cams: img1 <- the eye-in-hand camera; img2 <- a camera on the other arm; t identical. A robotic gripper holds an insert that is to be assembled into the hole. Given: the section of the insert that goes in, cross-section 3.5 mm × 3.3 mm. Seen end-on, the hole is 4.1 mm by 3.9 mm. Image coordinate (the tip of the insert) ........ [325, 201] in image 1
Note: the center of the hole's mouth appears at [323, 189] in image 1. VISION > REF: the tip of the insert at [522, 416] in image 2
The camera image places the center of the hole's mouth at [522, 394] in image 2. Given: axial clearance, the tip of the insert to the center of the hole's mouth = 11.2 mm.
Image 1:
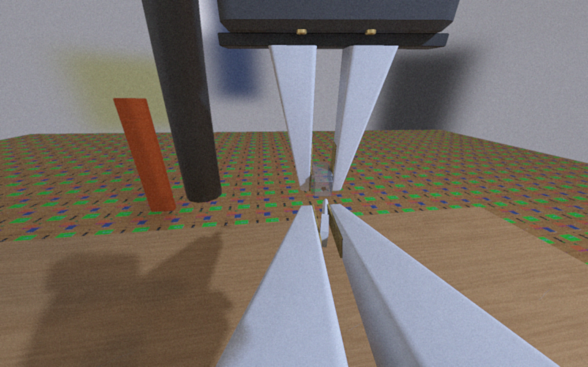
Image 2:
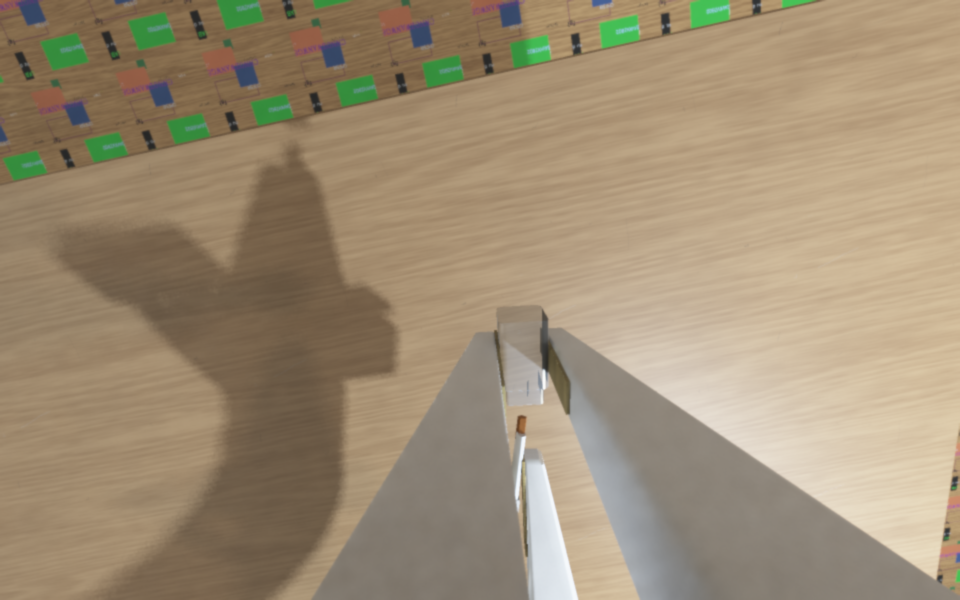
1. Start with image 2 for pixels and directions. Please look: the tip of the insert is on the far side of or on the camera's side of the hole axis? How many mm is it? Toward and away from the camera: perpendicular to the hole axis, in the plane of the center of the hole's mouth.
Far side, 2.7 mm
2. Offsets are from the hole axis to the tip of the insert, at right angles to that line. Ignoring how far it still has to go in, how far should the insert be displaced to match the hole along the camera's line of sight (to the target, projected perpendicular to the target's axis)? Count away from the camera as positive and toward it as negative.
-2.7 mm
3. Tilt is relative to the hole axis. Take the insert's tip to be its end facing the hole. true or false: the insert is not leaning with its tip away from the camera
false
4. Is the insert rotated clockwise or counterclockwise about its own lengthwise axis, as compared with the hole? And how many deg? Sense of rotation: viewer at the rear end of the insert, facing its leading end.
Unclear from this view: probably between 35 deg clockwise and 6 deg counterclockwise. I'd look again from closer, or from another side.
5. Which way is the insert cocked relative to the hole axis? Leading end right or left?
Right
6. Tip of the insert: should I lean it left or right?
Left.
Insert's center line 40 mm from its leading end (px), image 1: [324, 230]
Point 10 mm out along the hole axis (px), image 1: [325, 197]
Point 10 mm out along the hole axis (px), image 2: [523, 418]
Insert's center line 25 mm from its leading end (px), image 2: [514, 482]
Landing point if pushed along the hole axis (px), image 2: [521, 390]
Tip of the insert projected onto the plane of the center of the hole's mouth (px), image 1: [323, 192]
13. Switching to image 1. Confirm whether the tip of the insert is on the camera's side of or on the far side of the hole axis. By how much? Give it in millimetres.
Far side, 2.6 mm
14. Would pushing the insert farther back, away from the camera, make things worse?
Yes
